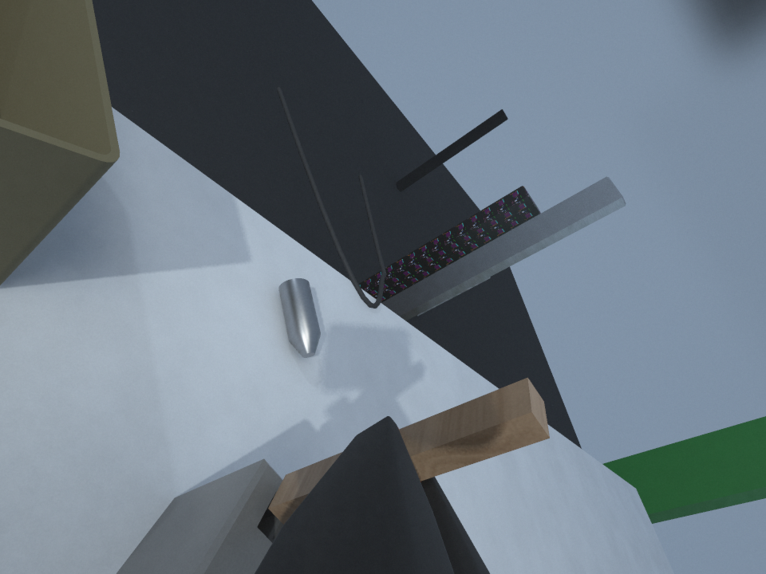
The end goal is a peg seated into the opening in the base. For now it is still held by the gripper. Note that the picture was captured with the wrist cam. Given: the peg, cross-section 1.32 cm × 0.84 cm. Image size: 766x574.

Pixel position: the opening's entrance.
(275, 517)
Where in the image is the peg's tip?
(285, 499)
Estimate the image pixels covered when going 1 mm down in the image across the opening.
3.4
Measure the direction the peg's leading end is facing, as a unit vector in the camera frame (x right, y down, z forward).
[-0.79, 0.46, 0.41]
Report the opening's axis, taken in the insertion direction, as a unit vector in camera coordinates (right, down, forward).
[-0.79, 0.46, 0.41]
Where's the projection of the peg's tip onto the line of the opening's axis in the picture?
(283, 514)
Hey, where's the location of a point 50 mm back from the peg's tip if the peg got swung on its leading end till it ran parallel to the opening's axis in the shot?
(409, 453)
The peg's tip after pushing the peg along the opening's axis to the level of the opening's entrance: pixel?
(277, 502)
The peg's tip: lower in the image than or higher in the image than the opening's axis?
Higher
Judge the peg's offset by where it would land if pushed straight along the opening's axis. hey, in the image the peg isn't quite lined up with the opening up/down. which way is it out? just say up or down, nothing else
up
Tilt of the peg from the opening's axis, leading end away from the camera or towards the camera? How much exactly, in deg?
0 deg
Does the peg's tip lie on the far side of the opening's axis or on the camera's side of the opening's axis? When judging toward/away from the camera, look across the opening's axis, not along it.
Far side
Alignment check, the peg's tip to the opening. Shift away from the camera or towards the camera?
Towards
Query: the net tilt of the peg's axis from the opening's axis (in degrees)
0 deg
